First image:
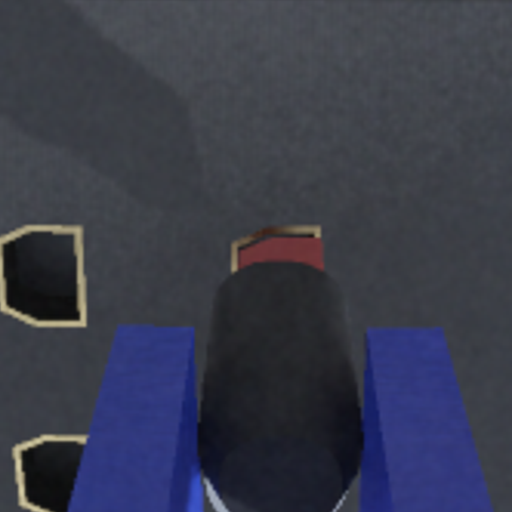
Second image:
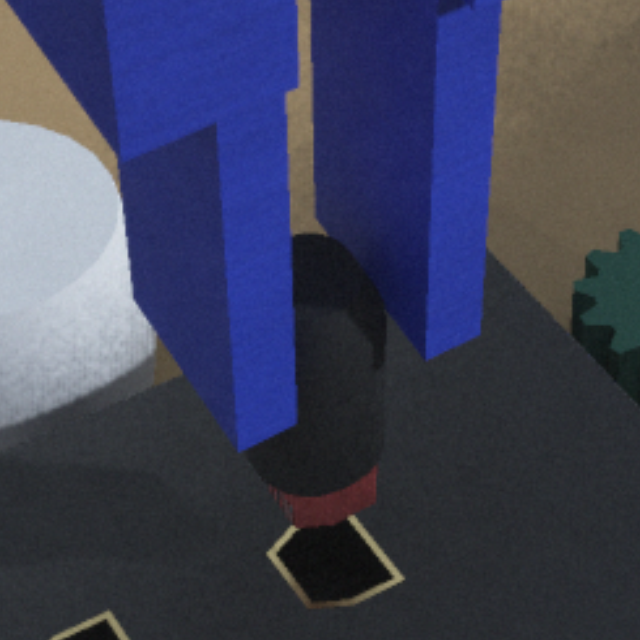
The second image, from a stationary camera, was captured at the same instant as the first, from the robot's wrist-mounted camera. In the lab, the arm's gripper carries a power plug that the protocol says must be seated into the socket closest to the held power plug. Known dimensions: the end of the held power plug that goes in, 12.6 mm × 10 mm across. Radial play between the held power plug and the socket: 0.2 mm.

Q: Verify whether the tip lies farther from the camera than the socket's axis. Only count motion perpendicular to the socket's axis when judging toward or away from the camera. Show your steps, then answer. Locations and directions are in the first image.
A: The first image: tip at (280, 282), socket at (276, 278)
The second image: tip at (313, 483), socket at (330, 560)
Let g be the gap along the axis, d the offset away from the first image's camera, and s the offset to the right in the first image
s ≈ 0.4 mm
In the first image it looks 0.5 mm out along the axis: 0.35 g + 0.94 d = 0.5
In the second image it looks 9.2 mm out along the axis: 0.65 g - 0.61 d + 0.46 s = 9.2
Solving: g = 10.6 mm, d = -3.4 mm
Answer: no

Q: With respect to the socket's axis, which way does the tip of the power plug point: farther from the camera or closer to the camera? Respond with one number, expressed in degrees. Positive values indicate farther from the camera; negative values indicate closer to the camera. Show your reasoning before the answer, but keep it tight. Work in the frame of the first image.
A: If it were straight, the power plug would be seen about 21° from end-on
It's seen about 28° from end-on
Its back end leans 28 - 21 = 7° farther from the camera, so its tip points closer to the camera
Answer: -7

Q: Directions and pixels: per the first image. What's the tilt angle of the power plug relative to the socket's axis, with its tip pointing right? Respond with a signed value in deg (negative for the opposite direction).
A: 4
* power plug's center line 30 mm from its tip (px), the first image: (280, 423)
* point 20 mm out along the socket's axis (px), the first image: (285, 337)
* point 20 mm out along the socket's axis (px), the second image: (325, 448)
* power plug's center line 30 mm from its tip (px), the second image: (309, 331)
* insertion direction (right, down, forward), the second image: [-0.01, 0.76, 0.65]
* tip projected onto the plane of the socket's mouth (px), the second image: (316, 542)
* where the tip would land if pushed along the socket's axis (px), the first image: (275, 254)

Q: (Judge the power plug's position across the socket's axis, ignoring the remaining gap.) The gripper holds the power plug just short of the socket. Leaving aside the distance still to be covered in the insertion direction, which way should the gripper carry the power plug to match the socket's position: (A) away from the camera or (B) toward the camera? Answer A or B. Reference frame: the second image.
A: B

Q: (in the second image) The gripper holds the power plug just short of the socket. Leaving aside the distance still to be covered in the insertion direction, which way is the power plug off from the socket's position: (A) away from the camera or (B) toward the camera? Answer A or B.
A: A

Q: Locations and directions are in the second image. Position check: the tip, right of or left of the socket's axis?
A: left

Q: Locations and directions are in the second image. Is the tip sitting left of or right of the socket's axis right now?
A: left
